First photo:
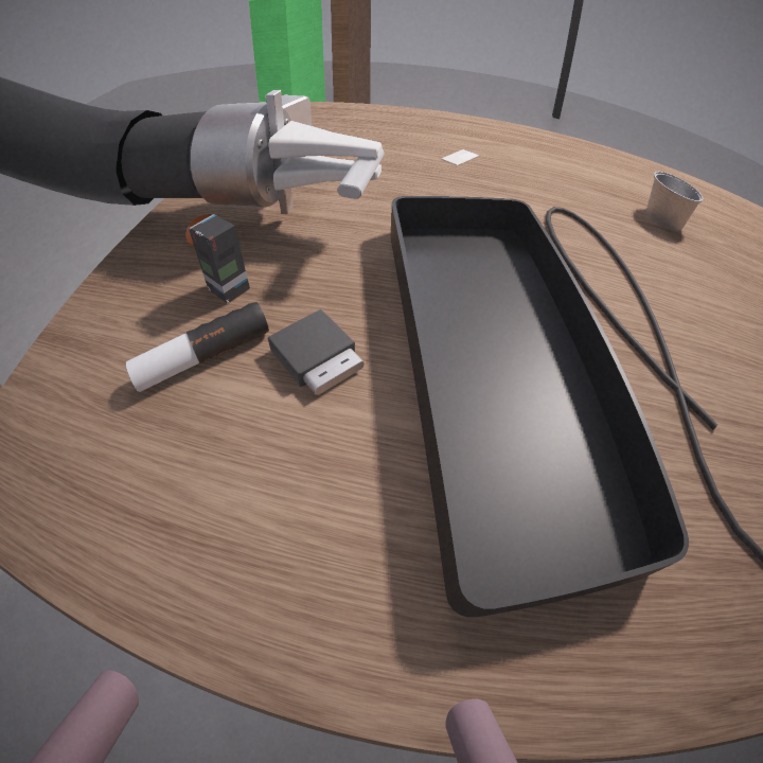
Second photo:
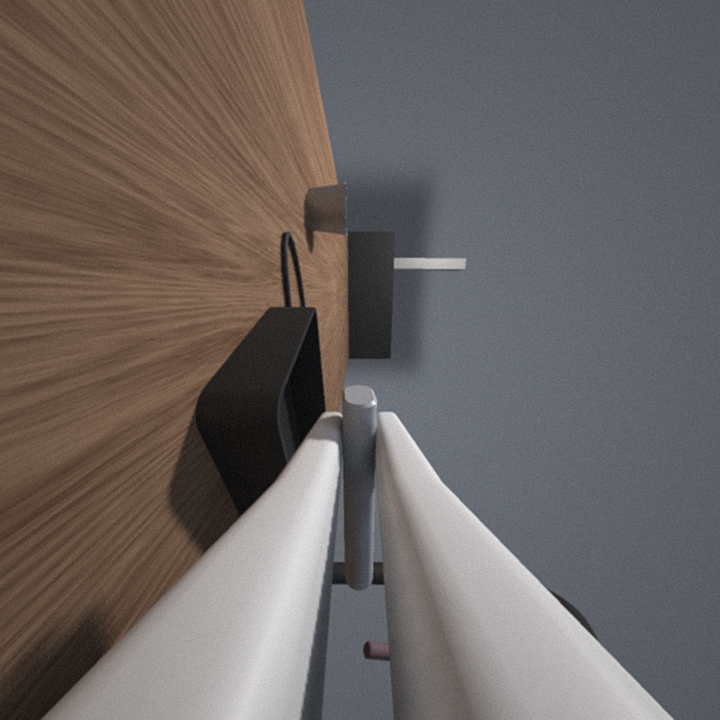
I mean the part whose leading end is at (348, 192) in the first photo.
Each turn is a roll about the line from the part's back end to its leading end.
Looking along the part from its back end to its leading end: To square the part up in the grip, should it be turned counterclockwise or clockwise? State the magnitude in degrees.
clockwise, 5°

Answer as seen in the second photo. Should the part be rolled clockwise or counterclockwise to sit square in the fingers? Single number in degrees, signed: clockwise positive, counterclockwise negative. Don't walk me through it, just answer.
5

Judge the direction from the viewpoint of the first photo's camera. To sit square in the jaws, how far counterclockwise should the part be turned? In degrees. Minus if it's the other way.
5
